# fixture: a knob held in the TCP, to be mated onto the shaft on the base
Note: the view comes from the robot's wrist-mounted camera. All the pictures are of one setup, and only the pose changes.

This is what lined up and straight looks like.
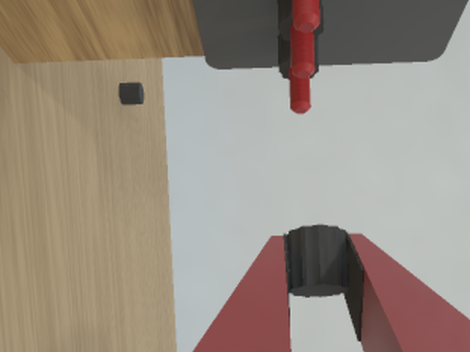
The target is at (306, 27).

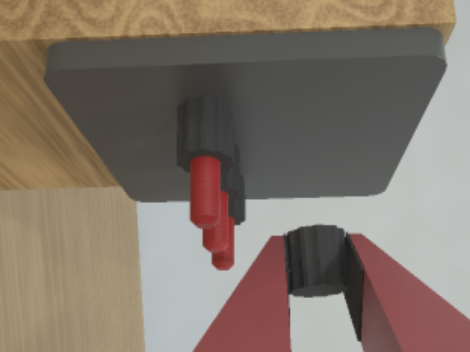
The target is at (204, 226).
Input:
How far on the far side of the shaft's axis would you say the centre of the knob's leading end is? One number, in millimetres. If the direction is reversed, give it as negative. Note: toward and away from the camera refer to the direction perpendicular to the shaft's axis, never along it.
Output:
1
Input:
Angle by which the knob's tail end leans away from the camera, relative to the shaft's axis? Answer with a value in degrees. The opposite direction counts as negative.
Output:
0
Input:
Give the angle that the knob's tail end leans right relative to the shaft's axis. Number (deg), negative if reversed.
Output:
3

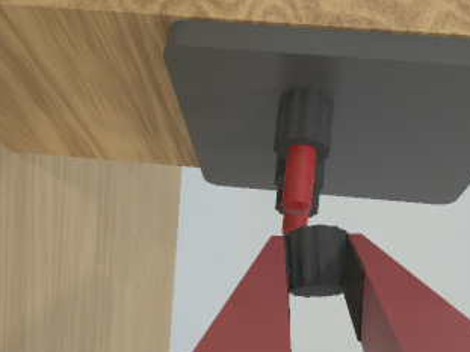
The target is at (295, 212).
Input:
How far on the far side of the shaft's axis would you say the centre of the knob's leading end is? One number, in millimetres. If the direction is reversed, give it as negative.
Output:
-2
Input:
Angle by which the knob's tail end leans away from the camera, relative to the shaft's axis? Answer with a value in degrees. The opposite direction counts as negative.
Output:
0
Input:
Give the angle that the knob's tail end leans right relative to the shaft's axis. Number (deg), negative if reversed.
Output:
7
